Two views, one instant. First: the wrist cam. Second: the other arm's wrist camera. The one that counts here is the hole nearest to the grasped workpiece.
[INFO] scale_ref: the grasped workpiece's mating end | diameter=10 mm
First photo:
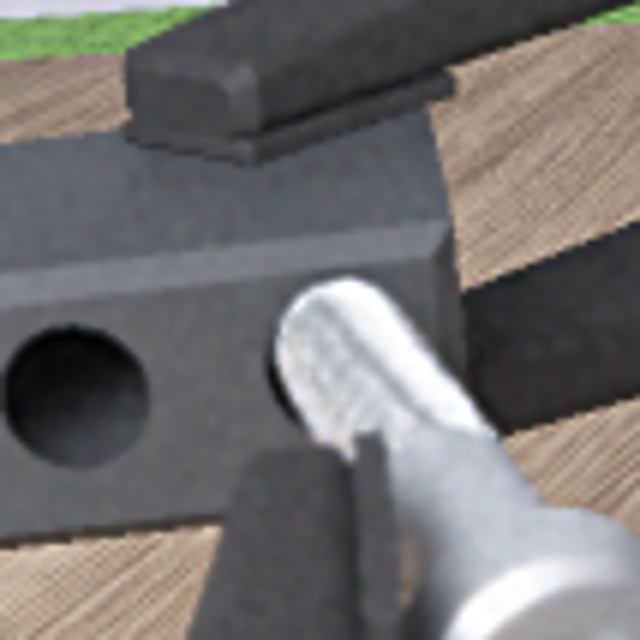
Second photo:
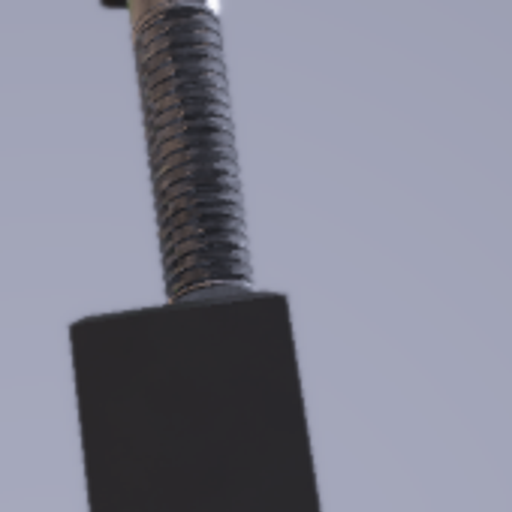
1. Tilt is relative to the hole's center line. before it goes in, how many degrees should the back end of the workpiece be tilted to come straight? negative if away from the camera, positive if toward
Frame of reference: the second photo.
-10°

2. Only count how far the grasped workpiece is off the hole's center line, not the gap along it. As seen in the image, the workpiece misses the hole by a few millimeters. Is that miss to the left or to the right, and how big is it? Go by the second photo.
To the right, 2.9 mm

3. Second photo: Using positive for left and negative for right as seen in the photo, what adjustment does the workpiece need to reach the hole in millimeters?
+2.9 mm
